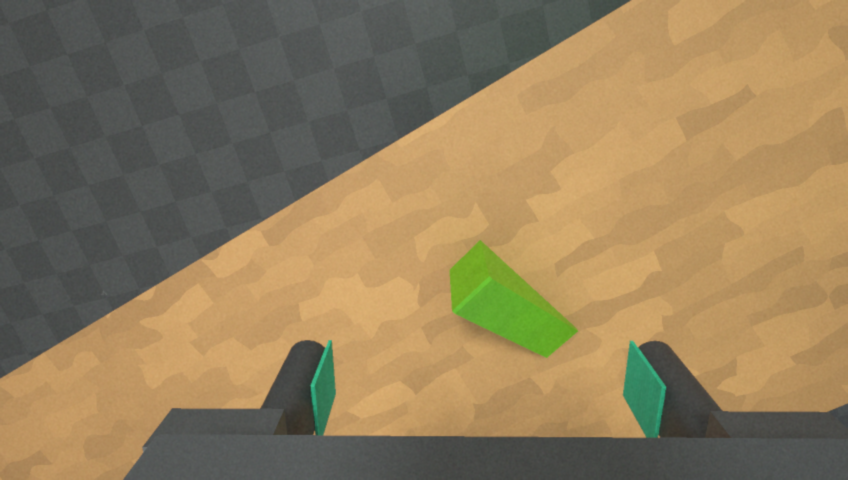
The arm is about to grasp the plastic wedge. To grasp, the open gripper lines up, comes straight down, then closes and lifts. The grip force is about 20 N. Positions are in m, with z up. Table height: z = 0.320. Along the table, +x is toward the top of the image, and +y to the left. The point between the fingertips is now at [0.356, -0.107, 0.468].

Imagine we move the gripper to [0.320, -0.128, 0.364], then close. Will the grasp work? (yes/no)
no

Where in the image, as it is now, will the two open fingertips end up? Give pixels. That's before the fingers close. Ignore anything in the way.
[428, 310] and [584, 310]

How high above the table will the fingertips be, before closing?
0.044 m

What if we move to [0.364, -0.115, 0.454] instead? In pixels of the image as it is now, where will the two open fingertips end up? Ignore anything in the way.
[372, 312] and [641, 312]

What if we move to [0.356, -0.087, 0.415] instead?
[305, 279] and [512, 279]

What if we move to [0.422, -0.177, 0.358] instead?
[550, 73] and [728, 71]

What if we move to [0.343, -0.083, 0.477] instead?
[228, 434] and [528, 436]
